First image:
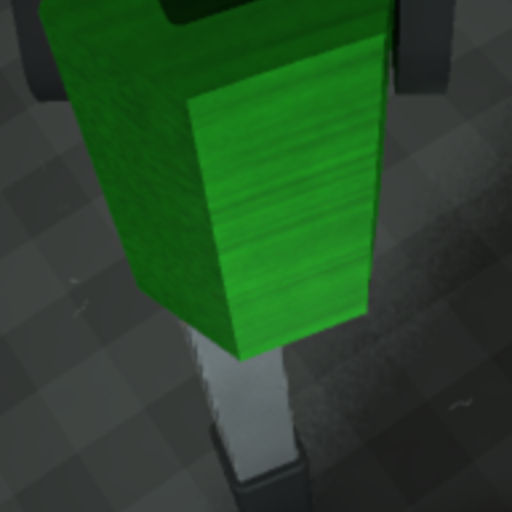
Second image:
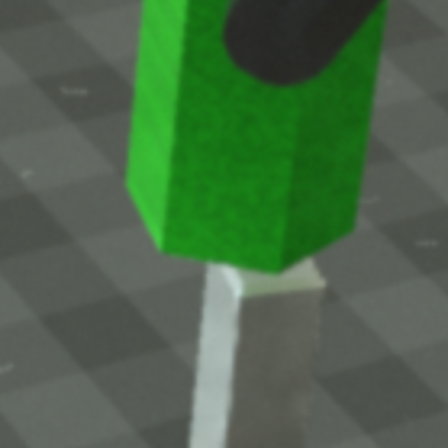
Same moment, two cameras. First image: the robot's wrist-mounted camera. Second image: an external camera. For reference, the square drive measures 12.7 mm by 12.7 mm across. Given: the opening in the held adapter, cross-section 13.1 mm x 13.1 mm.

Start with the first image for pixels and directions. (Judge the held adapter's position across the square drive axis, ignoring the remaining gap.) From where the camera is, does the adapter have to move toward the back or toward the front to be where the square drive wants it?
back
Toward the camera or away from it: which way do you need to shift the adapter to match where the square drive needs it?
Away
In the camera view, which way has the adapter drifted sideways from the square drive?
To the right
